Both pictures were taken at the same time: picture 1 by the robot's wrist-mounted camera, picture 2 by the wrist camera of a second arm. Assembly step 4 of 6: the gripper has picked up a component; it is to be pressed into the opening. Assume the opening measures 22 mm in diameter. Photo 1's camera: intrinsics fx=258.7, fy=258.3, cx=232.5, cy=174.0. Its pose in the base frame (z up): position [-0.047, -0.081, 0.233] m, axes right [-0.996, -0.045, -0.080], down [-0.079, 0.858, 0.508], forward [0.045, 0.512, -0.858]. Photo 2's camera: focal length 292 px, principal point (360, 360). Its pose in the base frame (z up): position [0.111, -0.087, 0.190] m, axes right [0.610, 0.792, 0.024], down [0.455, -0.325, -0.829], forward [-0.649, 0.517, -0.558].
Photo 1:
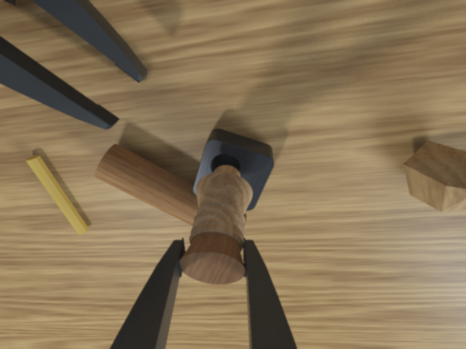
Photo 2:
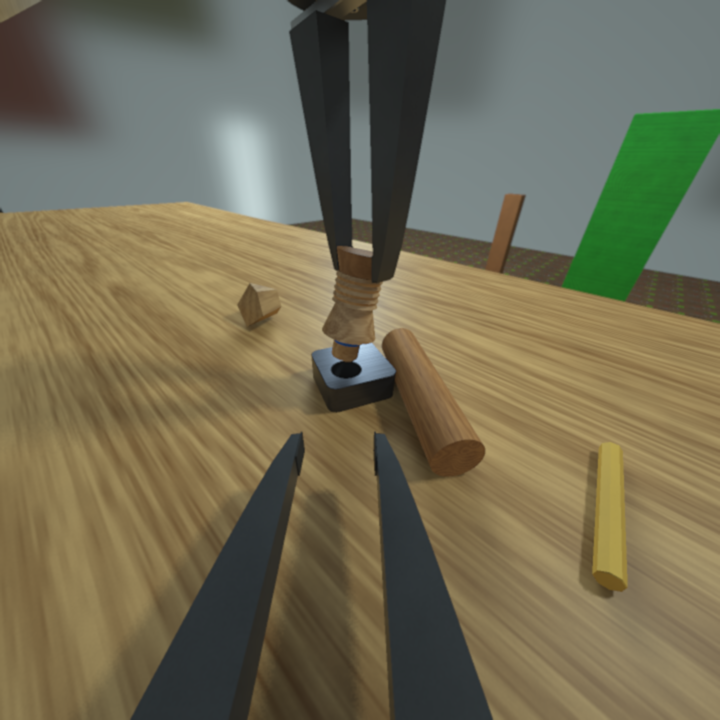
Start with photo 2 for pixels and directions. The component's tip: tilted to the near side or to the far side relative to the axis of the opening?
near side
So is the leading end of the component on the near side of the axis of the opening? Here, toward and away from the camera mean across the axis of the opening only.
no
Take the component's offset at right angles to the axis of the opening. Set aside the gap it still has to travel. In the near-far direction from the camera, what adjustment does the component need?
Move it nearer the camera.
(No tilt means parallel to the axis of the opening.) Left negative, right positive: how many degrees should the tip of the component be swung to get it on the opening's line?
10°
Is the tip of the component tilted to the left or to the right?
The tip is tilted to the left.
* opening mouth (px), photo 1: (225, 167)
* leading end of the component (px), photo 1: (226, 174)
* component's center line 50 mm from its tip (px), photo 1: (217, 234)
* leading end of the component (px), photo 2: (344, 355)
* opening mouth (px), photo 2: (346, 369)
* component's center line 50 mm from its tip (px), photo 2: (357, 286)
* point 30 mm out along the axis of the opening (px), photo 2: (346, 333)
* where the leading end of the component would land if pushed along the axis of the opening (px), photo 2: (344, 367)
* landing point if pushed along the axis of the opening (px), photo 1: (228, 167)
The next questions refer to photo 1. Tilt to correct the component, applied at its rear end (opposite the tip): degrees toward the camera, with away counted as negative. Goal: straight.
12°
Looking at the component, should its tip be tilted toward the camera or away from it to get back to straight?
away
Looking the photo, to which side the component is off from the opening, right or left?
Right
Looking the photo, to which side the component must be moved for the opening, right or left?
Left
